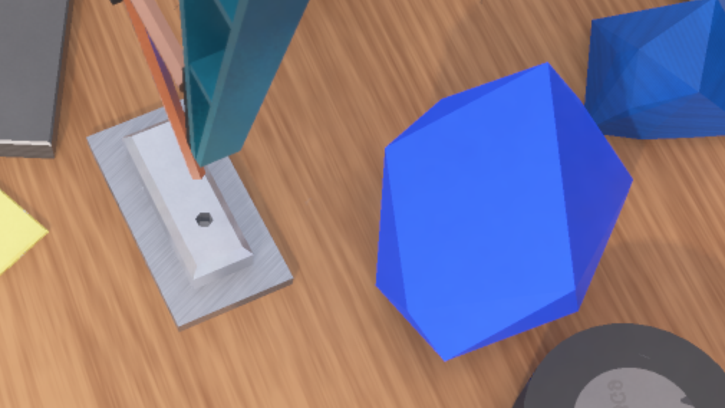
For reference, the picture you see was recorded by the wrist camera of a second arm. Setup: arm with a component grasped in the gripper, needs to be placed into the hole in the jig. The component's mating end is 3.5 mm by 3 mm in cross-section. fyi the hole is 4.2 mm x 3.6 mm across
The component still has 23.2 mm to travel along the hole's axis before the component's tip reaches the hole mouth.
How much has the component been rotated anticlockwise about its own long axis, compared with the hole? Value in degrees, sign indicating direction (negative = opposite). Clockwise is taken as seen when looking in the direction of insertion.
1
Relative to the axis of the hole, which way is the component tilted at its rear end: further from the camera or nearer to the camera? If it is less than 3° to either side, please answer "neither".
nearer
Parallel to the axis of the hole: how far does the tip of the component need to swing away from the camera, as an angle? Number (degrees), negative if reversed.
-4
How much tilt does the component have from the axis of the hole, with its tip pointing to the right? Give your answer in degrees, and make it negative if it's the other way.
8
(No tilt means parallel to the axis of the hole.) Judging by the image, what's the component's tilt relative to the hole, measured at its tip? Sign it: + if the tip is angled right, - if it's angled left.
8°
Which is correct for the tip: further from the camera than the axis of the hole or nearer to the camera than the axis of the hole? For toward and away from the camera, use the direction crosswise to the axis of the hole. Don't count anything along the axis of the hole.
nearer
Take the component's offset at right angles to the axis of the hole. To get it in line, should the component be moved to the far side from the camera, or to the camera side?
To the far side from the camera, 2 mm.
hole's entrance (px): [204, 219]
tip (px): [197, 173]
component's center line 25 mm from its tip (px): [175, 115]
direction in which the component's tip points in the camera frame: [0.16, 0.31, 0.94]
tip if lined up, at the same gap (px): [202, 166]
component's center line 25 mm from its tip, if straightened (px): [194, 106]
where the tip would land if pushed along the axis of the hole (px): [200, 226]
